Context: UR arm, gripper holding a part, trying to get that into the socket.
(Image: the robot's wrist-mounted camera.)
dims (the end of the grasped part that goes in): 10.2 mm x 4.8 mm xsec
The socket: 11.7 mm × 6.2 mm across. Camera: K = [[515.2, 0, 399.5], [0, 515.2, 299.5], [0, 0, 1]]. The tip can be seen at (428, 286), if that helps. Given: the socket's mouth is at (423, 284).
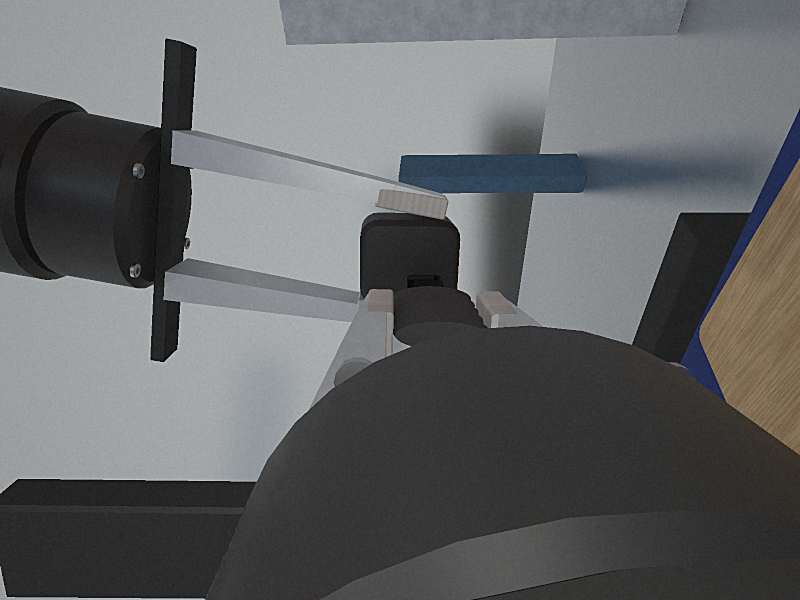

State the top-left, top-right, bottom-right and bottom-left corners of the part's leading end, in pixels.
(415, 280), (441, 280), (440, 292), (414, 292)
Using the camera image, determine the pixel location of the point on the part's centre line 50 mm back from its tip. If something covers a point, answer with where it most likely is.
(439, 328)
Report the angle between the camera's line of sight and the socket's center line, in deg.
17°
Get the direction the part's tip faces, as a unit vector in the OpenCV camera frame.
[-0.01, -0.26, 0.97]
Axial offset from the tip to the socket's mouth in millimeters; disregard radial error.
1 mm
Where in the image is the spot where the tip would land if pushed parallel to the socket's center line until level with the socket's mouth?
(427, 285)
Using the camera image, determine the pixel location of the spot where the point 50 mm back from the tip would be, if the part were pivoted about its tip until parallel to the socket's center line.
(445, 338)
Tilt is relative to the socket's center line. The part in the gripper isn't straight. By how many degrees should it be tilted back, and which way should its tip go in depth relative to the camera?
4°, tip toward the camera
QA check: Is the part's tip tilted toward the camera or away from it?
The tip is tilted 4° away from the camera.
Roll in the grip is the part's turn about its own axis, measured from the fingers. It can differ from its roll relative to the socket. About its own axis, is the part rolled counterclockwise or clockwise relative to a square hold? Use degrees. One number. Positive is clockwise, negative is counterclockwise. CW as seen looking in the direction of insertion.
0
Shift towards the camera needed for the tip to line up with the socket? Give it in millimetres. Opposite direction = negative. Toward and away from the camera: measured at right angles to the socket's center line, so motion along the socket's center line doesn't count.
1
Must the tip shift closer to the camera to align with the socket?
yes
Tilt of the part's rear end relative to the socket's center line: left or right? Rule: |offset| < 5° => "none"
none
